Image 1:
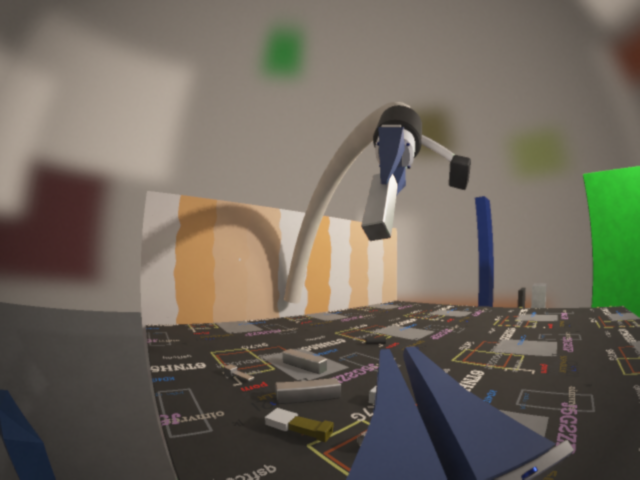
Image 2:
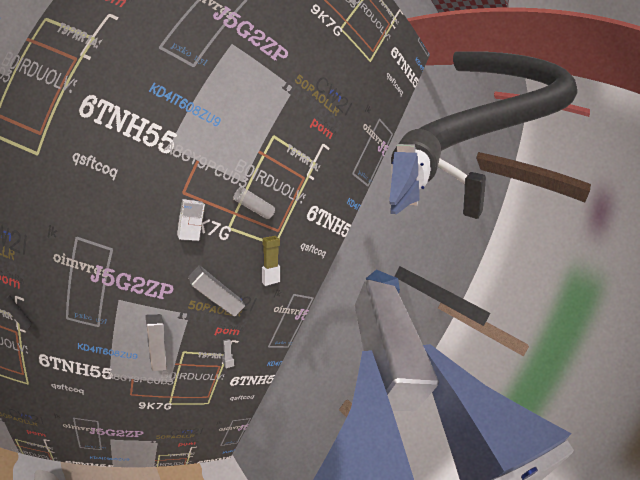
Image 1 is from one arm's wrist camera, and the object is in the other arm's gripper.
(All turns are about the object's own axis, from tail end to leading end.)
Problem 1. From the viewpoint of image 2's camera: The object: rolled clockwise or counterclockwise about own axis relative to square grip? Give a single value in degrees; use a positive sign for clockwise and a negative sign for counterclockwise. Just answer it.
+17

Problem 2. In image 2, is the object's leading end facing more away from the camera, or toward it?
Away

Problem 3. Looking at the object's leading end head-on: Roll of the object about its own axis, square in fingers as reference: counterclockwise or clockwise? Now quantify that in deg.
Counterclockwise, 17 degrees

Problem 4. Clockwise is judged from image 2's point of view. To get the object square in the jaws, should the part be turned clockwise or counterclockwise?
Counterclockwise

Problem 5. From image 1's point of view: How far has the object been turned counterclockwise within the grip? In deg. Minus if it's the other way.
+17
